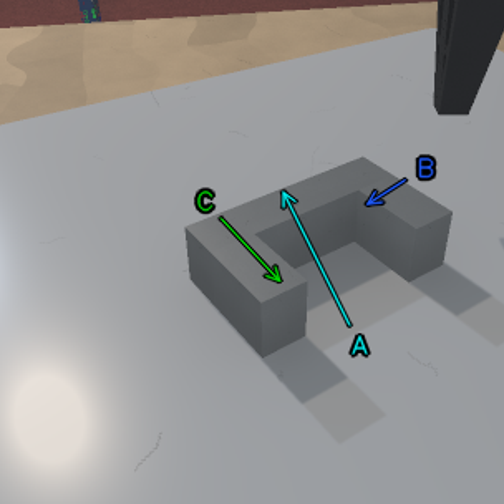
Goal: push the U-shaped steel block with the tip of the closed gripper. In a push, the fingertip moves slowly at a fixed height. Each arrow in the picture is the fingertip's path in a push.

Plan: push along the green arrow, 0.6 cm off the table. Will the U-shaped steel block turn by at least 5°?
Yes
